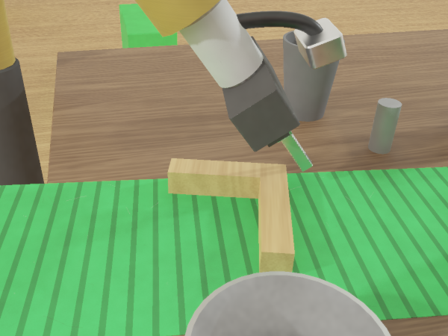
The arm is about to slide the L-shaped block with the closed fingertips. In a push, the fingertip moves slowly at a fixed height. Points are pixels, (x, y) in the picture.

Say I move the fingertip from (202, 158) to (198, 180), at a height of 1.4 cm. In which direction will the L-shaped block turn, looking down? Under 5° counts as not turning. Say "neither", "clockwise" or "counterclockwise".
counterclockwise
